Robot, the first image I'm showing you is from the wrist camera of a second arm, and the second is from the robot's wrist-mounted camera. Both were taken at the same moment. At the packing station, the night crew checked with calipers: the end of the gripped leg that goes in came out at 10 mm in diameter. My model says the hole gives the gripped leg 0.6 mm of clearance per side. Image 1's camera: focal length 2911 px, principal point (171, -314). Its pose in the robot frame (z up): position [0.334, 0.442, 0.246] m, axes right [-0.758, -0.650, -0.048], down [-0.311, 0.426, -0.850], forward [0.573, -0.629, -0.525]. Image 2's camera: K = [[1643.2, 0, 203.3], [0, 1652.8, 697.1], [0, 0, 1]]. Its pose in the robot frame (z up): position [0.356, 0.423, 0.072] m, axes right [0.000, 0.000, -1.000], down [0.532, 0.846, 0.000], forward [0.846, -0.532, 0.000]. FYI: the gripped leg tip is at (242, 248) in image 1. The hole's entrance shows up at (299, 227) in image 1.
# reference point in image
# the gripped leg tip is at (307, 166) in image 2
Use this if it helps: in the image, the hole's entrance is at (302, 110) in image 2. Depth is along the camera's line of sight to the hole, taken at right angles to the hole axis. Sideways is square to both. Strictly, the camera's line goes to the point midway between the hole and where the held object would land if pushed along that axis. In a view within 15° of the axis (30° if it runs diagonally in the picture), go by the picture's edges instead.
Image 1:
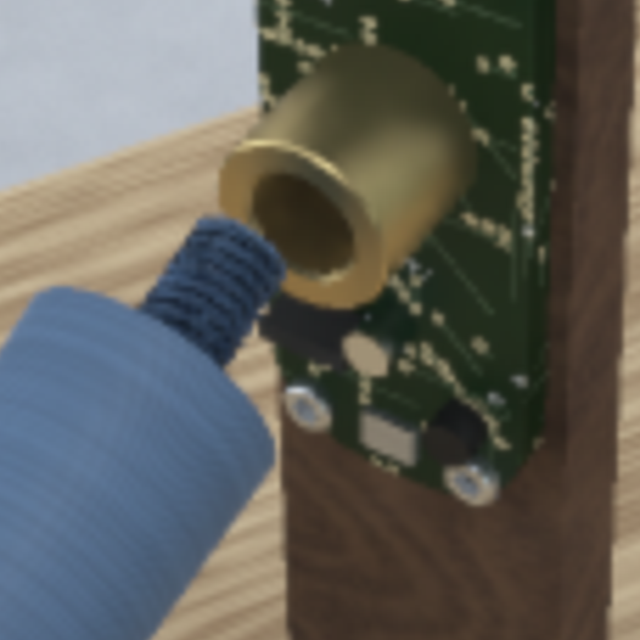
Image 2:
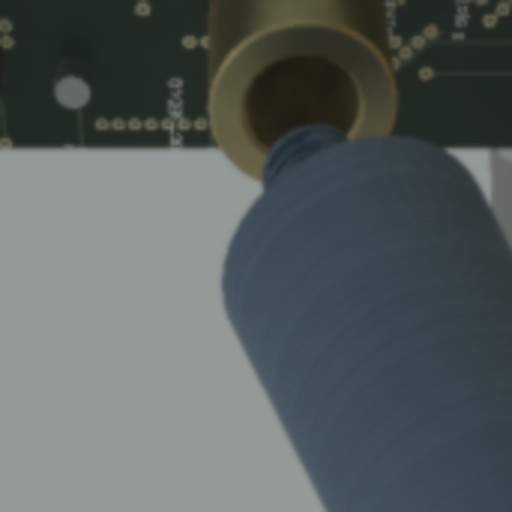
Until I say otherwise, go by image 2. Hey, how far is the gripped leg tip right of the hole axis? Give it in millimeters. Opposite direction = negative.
0

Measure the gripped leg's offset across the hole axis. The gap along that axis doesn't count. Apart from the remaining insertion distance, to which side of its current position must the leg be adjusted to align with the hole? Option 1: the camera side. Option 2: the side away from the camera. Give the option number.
1

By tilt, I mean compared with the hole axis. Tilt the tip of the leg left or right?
Right

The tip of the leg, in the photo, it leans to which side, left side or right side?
left
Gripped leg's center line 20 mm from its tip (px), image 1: (126, 421)
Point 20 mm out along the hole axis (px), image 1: (177, 360)
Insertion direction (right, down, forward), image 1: [0.56, -0.46, 0.69]
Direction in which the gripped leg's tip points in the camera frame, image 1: [0.52, -0.65, 0.55]
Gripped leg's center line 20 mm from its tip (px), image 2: (369, 288)
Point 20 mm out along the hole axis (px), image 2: (310, 233)
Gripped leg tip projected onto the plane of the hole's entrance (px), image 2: (305, 139)
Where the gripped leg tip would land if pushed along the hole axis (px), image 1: (270, 218)
